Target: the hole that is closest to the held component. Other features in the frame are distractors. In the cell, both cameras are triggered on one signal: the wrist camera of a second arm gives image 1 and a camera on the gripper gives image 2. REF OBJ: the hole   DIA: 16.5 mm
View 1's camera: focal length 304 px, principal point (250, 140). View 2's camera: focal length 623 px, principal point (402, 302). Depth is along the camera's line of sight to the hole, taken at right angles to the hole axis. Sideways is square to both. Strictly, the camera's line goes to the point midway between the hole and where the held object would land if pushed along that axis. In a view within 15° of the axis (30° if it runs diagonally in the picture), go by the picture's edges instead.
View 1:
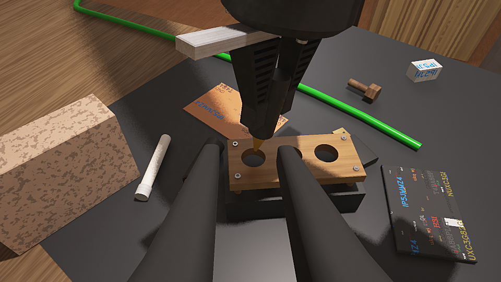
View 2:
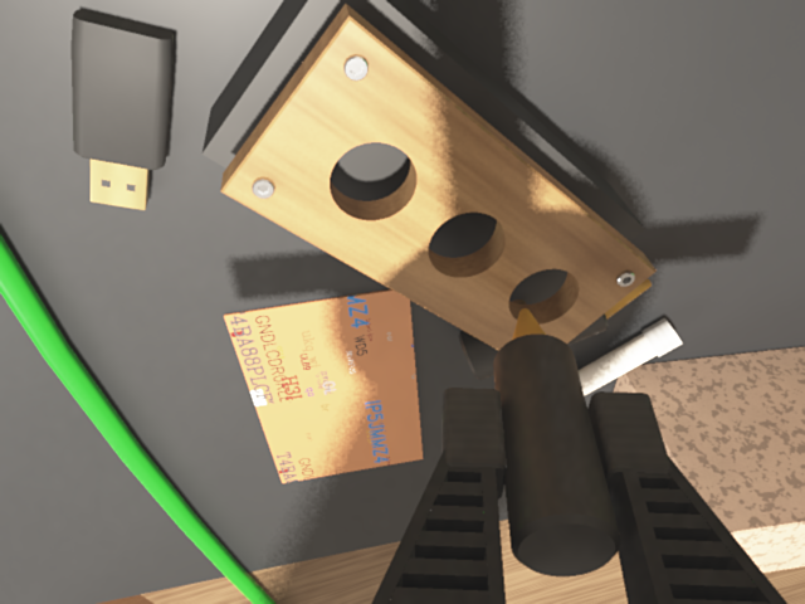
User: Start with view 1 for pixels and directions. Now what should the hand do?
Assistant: Swing the held component's rear end 10.1° to the left and 6.5° nearer to the camera, pivoting on its tip. Move the held component 0.5 cm nearer to the camera. Then guide it straight in.
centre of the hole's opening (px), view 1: (253, 157)
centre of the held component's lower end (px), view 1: (255, 150)
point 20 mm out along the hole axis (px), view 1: (254, 137)
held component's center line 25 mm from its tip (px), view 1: (263, 121)
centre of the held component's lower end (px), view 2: (524, 312)
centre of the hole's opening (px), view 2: (543, 297)
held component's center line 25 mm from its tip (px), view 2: (538, 391)
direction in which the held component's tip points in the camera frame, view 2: [0.05, -0.60, 0.80]
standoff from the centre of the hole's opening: 0.1 cm
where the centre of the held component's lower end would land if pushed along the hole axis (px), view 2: (522, 308)
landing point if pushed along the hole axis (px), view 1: (255, 151)
